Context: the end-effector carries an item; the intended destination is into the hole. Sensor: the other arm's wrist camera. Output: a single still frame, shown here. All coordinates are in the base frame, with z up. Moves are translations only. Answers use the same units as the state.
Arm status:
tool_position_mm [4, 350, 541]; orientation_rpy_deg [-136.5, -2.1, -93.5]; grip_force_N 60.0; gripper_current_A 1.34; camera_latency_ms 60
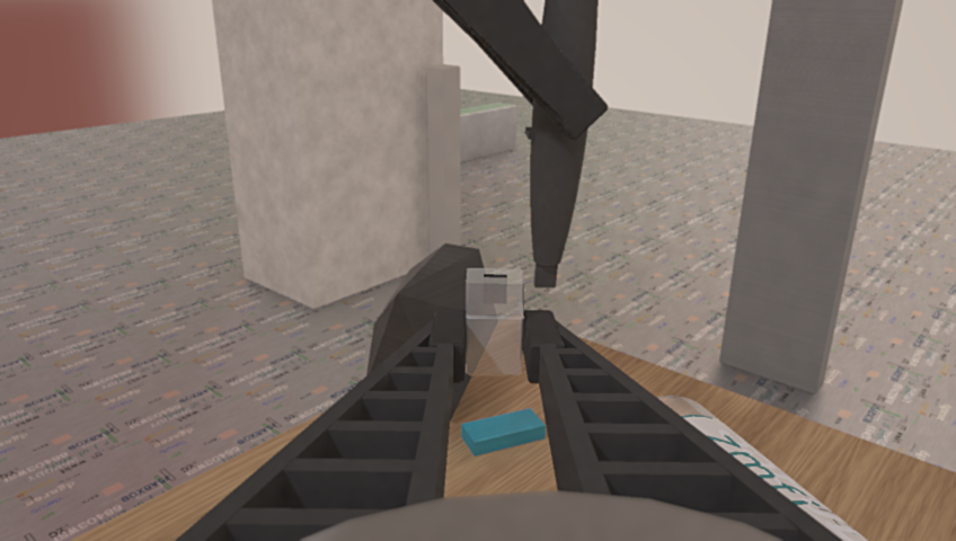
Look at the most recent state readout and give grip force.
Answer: 60.0 N

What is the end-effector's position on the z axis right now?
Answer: 541 mm
